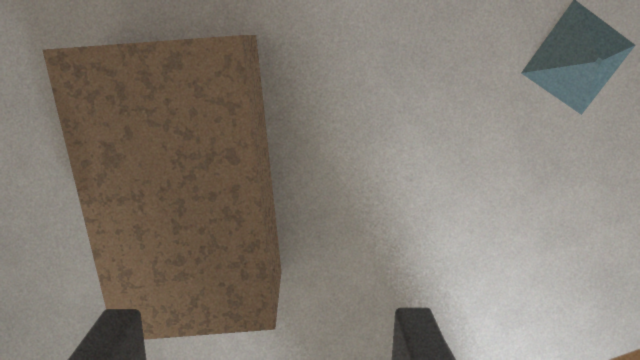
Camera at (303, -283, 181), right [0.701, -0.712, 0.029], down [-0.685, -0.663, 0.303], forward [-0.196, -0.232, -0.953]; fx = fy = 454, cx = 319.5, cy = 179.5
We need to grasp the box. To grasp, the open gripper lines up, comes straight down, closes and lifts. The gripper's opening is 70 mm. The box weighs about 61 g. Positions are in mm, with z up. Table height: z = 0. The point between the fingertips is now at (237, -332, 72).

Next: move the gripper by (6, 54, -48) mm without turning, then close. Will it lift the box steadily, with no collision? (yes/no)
yes

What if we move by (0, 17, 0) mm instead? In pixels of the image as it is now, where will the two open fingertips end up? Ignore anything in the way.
(94, 303) and (350, 302)

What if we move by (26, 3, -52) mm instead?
(227, 204) and (412, 205)
